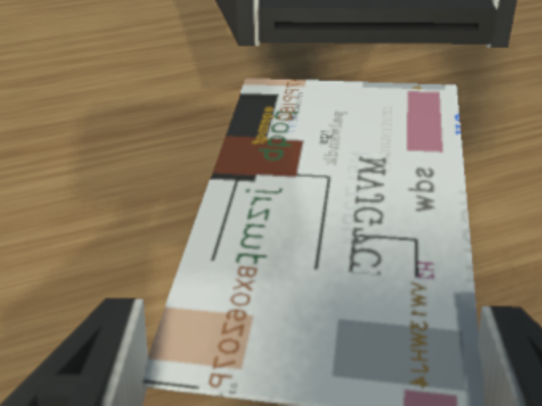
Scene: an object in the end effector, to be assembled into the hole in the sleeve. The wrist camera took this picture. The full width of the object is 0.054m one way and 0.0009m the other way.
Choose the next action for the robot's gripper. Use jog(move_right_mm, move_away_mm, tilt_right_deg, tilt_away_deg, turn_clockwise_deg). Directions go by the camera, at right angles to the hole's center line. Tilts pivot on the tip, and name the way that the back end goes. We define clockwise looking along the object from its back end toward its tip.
jog(9.2, -5.1, 8, 2, 4)
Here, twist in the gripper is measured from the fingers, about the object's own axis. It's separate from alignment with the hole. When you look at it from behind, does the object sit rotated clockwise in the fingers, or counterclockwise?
counterclockwise
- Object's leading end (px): (347, 82)
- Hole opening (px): (375, 26)
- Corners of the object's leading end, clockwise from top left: (250, 78), (450, 84), (450, 87), (251, 80)
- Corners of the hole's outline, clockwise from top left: (273, 21), (479, 22), (477, 30), (274, 29)
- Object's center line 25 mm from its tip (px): (339, 146)
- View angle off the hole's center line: 32.1°
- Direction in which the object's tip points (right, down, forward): [0.17, -0.51, 0.84]
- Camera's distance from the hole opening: 19.3 cm
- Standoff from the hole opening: 0.017 m
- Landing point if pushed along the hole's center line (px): (344, 46)
